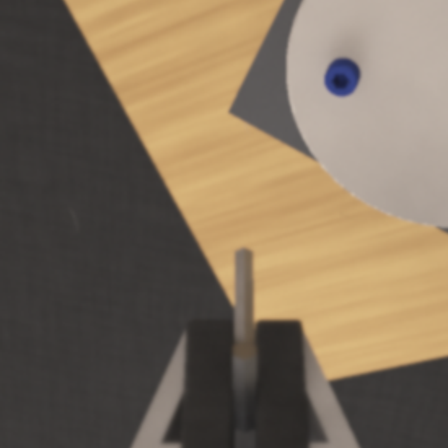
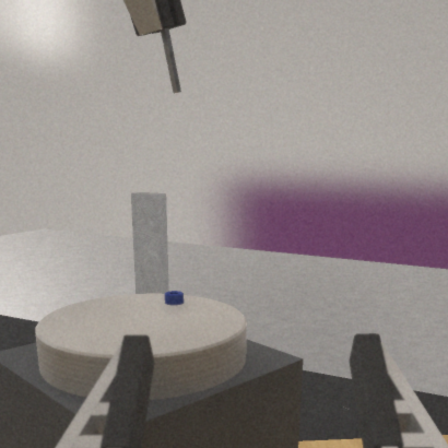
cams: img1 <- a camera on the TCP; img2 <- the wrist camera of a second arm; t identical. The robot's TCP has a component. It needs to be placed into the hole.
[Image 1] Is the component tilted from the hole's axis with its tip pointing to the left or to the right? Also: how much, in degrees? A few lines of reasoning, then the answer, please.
Tip at [244, 254]
30 mm back along its center line: [244, 403]
If it were straight, that would be at [183, 383]
The difference has a component of 63.7 px to the right
At about 7.95 px/mm, that's 63.7 / 7.95 = 8.0 mm
Its back end leans asin(8.0 / 30) = 15° that way, so its tip points to the left
So: 15 deg left
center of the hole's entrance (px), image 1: [340, 81]
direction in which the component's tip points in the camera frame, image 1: [-0.01, -0.66, 0.75]
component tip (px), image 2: [177, 92]
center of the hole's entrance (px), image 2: [174, 292]
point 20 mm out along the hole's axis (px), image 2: [172, 238]
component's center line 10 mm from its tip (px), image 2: [170, 59]
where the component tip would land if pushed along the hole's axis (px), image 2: [181, 291]
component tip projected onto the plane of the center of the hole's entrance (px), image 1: [328, 72]

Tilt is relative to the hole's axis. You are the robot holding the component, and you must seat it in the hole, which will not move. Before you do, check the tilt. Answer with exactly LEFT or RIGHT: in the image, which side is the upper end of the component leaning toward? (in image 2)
LEFT
